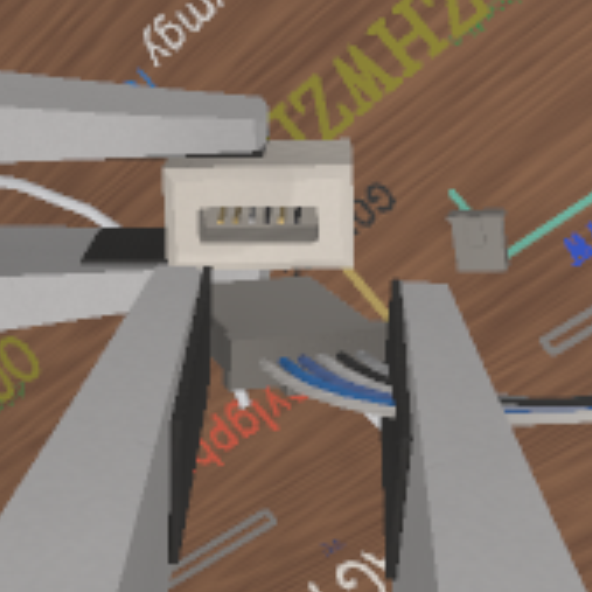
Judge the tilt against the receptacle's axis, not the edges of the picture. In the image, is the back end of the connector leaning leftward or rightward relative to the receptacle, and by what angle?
Rightward, 23.4°
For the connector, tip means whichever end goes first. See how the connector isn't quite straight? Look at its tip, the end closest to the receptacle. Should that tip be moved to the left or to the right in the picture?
Right
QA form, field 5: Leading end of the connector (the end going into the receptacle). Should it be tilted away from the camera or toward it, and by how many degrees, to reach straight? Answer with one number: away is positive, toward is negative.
-5.4°
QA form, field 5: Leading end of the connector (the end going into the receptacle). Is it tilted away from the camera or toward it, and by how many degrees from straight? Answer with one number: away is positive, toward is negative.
5.4°
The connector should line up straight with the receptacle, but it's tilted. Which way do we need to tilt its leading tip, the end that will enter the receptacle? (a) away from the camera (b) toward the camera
b
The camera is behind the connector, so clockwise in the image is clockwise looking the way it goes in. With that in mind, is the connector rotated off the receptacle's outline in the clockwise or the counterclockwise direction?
It's rotated off in the clockwise direction.
